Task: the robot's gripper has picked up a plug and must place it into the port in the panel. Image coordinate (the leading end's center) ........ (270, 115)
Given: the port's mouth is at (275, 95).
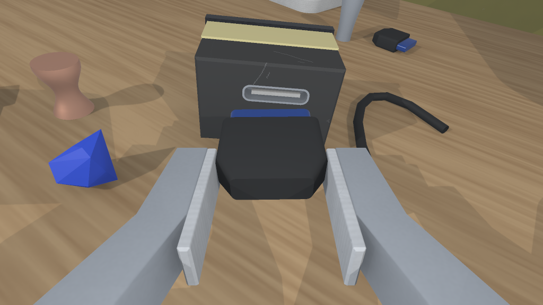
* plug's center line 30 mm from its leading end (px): (271, 187)
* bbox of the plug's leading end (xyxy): [231, 108, 309, 122]
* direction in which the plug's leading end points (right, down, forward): [-0.02, -0.67, 0.74]
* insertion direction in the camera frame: [-0.02, -0.67, 0.74]
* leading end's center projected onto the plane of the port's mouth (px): (269, 74)

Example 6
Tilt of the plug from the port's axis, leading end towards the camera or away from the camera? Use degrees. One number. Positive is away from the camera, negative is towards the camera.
0

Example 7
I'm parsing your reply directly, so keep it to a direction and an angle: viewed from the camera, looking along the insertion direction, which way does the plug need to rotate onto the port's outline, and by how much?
clockwise 6°

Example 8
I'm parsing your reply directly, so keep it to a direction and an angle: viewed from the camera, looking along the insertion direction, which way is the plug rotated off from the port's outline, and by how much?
counterclockwise 6°

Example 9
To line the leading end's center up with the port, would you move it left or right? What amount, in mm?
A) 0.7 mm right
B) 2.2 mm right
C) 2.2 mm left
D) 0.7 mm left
B

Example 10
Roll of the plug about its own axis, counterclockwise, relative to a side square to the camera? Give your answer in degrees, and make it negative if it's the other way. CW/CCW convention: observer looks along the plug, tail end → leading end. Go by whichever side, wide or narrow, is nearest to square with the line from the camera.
-1

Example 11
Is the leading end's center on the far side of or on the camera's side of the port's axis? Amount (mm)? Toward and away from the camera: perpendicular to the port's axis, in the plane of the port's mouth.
camera's side, 9.1 mm
